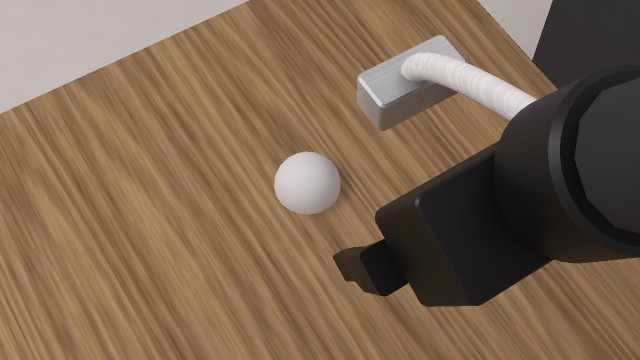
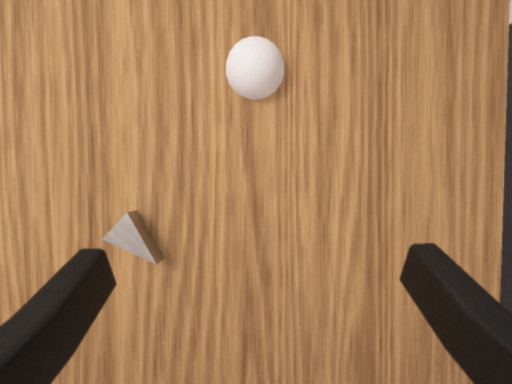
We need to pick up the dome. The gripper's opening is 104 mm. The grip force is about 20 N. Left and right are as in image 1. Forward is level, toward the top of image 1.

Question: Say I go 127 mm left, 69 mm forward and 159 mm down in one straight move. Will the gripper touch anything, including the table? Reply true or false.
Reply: true
